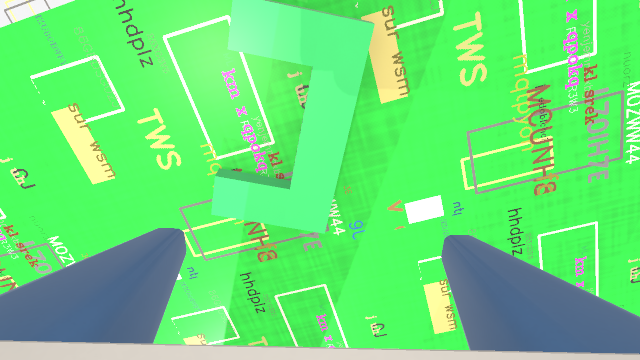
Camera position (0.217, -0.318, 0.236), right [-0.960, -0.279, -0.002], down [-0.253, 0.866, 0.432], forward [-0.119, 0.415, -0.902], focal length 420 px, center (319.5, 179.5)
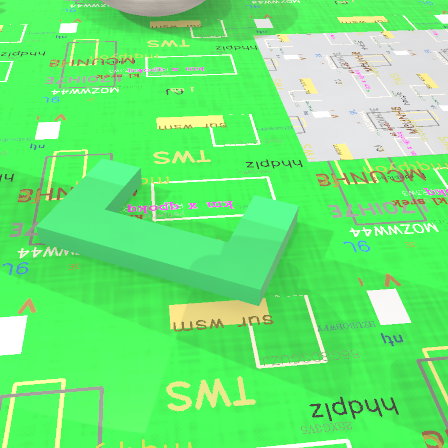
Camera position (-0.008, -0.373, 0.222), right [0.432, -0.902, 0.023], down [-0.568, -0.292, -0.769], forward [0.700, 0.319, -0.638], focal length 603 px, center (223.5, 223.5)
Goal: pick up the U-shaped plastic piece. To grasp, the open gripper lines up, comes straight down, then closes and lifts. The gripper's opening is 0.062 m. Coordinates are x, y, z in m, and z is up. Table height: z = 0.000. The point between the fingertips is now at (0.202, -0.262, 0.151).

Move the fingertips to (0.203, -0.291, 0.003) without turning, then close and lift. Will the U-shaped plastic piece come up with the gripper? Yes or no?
No

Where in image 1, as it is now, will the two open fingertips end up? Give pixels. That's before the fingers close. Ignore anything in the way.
(273, 39) and (390, 43)

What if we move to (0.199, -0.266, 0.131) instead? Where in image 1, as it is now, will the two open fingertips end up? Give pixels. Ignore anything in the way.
(220, 192) and (441, 197)

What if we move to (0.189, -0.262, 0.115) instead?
(260, 188) and (452, 192)
